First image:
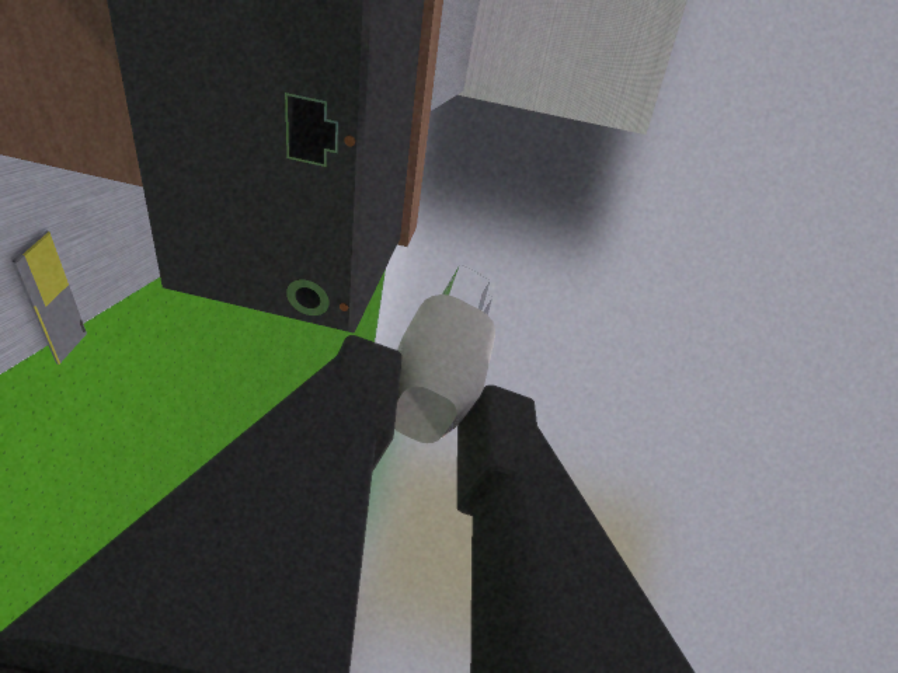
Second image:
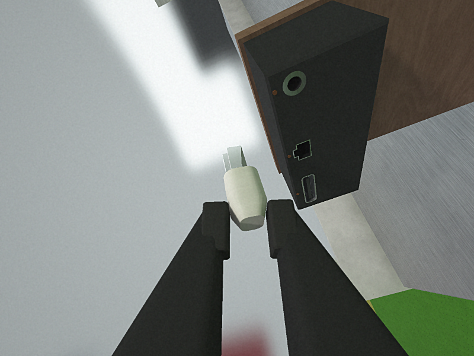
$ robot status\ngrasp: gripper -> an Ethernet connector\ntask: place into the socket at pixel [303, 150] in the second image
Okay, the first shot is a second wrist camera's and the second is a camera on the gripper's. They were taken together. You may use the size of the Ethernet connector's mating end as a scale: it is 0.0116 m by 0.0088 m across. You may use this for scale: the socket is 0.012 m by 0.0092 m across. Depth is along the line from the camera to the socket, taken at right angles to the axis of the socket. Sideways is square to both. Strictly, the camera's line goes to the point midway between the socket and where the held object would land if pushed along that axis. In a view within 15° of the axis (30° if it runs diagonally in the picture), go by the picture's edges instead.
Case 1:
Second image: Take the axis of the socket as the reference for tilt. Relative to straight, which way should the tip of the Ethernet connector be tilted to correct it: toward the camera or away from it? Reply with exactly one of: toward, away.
away
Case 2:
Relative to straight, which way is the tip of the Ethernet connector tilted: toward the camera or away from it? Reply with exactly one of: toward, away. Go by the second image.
toward
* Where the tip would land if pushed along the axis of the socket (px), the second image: (231, 145)
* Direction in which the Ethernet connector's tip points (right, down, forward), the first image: [0.19, -0.58, 0.79]
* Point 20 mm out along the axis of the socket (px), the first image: (262, 179)
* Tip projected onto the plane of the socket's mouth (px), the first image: (469, 270)
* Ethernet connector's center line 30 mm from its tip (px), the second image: (248, 210)
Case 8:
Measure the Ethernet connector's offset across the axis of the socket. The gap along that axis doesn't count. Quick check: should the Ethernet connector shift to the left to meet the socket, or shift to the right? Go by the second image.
It should shift to the right.
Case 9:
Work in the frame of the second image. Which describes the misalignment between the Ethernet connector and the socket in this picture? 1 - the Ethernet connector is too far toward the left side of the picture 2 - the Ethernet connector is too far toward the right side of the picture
1
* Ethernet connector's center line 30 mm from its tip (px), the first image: (430, 391)
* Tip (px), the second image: (234, 155)
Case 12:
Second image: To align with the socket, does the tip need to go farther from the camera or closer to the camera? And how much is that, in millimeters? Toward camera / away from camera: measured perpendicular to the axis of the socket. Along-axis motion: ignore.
Farther, 25.3 mm
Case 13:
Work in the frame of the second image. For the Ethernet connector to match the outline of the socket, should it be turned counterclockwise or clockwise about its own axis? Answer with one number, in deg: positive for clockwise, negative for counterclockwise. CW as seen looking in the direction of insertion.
-17
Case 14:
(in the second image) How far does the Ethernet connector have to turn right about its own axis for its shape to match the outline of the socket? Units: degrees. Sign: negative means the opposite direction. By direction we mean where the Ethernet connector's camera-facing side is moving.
-17
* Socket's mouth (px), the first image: (306, 130)
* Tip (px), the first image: (462, 292)
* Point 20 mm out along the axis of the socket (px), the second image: (319, 176)
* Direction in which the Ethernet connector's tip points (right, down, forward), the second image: [-0.19, -0.76, 0.62]
